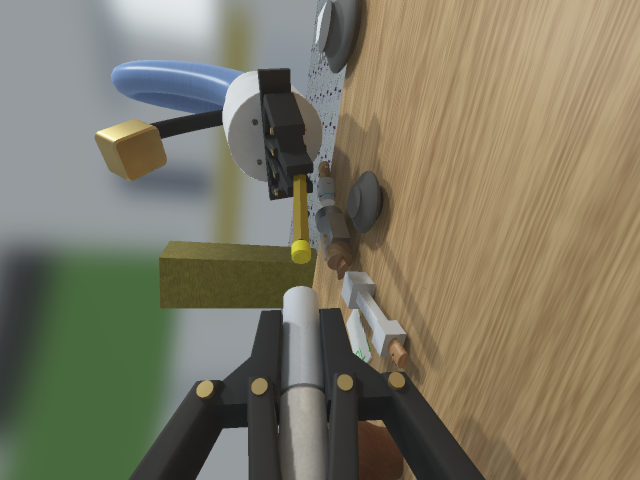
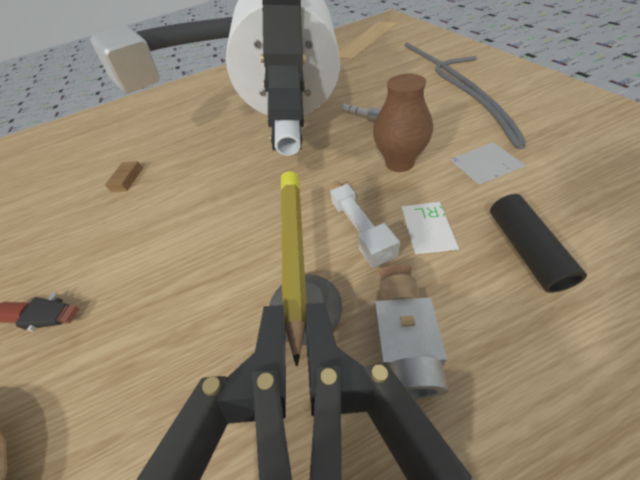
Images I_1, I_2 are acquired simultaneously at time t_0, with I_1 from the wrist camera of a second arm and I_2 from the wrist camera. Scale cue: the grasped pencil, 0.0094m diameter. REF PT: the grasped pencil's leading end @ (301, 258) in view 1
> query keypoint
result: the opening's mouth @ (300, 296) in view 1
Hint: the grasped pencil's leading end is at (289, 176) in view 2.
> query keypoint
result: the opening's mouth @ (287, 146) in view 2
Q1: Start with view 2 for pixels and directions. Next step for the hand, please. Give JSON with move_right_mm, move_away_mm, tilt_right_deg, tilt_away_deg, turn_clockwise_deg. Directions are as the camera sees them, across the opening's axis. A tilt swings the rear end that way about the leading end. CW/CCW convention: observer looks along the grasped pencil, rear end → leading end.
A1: {"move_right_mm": -0.6, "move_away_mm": -0.6, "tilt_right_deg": 0, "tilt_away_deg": 0, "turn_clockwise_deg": 0}
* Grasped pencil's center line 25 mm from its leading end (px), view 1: (300, 226)
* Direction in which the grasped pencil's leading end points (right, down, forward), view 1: [0.05, 0.63, -0.77]
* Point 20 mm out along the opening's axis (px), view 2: (288, 171)
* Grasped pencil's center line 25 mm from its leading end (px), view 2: (291, 215)
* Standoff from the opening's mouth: 23 mm
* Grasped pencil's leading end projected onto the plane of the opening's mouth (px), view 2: (288, 146)
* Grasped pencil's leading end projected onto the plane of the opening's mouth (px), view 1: (302, 297)
